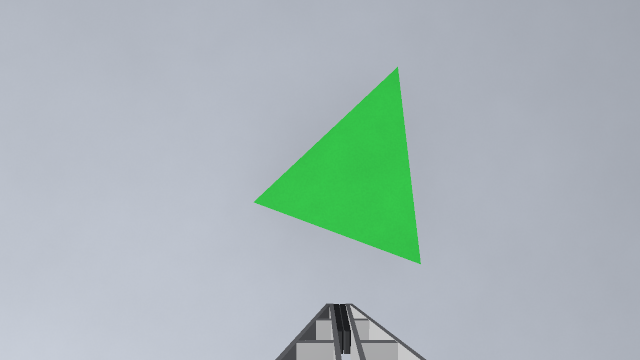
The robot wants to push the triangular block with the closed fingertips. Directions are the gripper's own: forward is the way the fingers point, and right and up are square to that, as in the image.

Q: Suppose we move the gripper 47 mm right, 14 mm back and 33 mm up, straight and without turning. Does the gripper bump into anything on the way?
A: No

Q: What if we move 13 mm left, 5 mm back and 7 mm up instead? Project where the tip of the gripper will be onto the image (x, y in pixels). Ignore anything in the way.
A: [307, 302]

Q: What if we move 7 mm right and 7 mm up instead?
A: [355, 297]

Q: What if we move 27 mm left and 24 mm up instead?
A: [274, 258]
